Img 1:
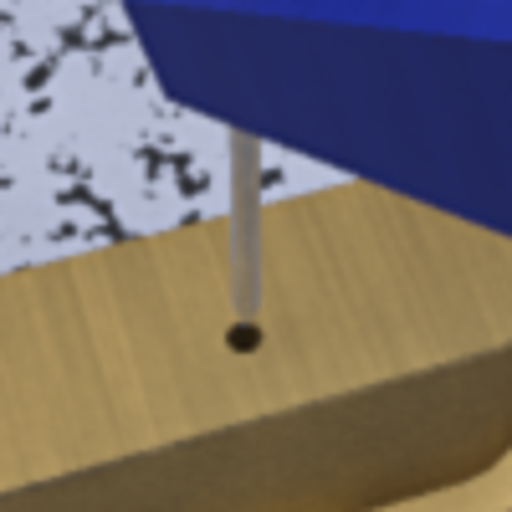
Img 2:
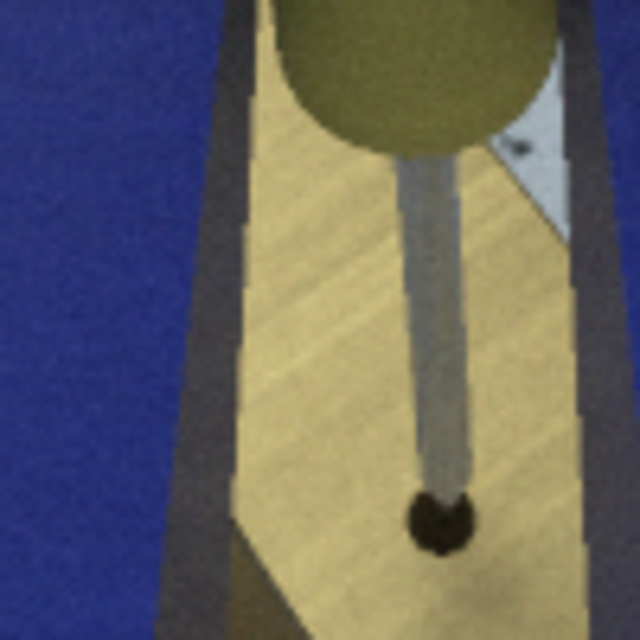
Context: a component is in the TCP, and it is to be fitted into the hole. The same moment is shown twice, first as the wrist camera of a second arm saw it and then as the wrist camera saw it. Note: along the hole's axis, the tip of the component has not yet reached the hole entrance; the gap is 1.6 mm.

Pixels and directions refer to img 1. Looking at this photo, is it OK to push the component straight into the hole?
Yes. It's lined up and straight, so guide it straight in.
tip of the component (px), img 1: (246, 323)
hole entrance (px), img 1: (244, 337)
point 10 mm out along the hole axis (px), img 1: (243, 270)
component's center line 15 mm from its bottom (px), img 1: (245, 218)
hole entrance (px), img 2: (441, 519)
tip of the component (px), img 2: (448, 504)
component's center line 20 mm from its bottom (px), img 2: (432, 259)
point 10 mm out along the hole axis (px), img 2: (433, 407)
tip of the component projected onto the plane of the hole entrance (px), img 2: (449, 522)
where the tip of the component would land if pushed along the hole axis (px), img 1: (246, 334)
